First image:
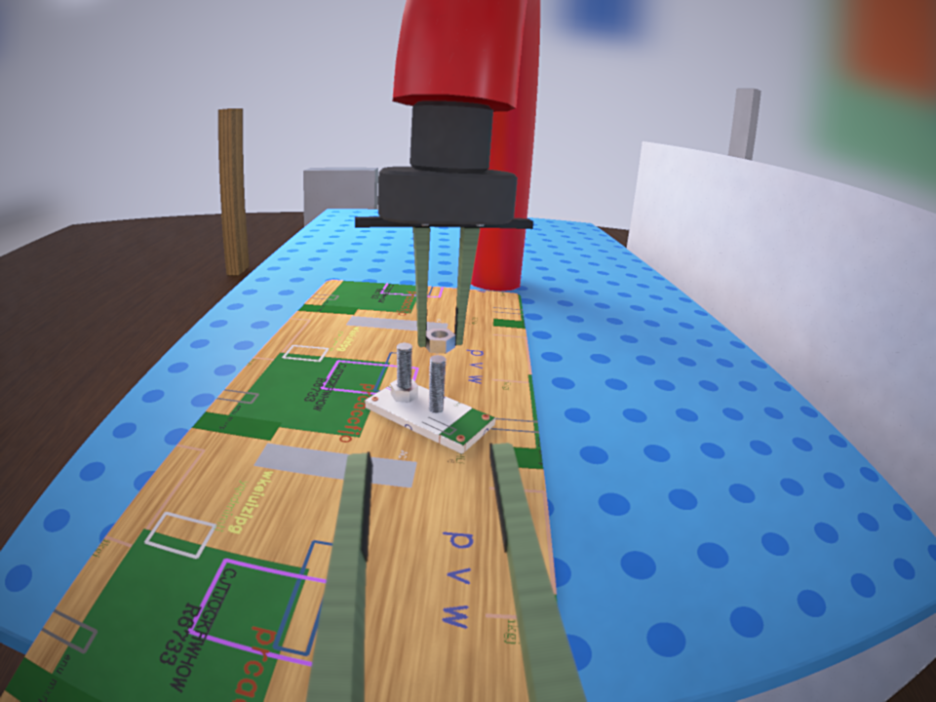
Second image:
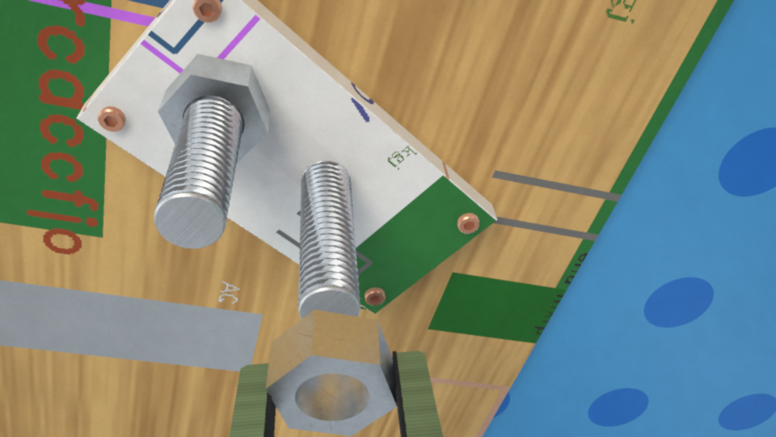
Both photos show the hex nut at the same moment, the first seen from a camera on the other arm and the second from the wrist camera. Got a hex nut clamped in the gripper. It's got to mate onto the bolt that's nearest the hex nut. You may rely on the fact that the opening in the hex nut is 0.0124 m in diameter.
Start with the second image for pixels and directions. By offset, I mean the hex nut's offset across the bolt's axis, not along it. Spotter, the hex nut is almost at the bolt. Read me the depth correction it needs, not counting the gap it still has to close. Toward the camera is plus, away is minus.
+0.6 mm
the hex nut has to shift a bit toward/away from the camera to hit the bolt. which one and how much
toward, 0.6 mm
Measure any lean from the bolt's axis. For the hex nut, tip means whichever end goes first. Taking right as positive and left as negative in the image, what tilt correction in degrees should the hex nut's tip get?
-2.2°
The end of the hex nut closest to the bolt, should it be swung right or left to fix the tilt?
It should be swung left.
